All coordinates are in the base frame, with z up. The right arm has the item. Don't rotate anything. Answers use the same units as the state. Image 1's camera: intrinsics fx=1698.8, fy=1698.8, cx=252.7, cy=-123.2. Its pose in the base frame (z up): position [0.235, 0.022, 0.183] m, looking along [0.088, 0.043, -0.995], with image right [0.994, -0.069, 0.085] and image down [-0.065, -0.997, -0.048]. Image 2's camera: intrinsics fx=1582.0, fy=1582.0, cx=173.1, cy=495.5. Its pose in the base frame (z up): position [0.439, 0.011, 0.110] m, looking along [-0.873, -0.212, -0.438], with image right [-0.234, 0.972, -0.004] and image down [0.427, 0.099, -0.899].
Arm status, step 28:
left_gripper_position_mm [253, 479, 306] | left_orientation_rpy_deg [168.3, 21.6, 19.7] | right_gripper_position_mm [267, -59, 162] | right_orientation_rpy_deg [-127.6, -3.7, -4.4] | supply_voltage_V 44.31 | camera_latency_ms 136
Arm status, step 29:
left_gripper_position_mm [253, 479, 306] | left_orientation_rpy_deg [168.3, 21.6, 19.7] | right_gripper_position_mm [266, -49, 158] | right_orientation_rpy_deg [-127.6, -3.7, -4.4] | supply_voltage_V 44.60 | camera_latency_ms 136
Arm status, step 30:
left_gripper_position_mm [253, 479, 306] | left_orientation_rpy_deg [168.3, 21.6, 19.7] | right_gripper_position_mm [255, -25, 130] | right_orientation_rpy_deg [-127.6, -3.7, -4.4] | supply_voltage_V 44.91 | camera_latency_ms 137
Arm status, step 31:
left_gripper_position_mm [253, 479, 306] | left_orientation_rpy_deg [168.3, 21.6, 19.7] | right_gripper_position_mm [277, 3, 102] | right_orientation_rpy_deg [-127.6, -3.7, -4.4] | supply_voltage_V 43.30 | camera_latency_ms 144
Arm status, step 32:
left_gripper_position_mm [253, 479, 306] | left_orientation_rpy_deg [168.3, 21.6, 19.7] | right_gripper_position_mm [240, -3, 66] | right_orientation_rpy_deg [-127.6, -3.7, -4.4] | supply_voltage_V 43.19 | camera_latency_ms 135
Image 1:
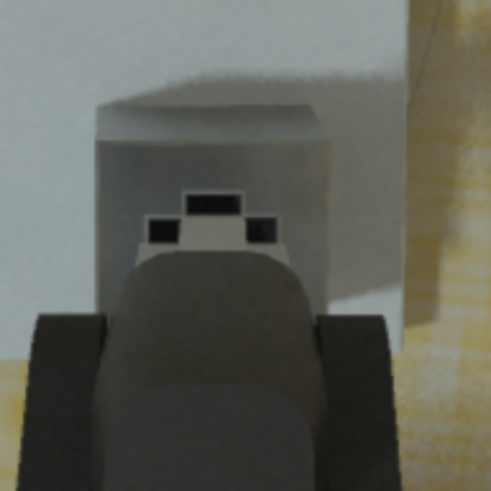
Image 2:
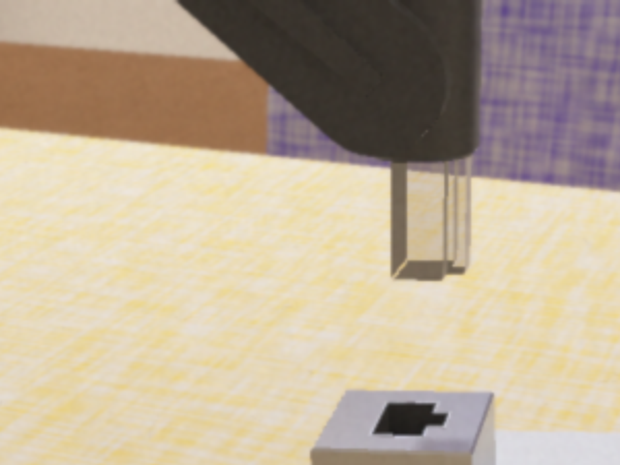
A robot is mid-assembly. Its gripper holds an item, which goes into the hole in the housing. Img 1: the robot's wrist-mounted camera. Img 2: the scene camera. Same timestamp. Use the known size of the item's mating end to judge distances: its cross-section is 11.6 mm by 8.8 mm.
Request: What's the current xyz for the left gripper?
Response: [253, 479, 306]
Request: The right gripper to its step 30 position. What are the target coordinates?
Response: [255, -25, 130]
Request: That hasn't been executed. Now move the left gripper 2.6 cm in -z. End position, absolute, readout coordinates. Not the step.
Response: [253, 479, 280]
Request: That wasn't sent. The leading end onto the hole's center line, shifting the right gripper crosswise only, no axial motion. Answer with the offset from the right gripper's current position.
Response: [1, -3, 0]
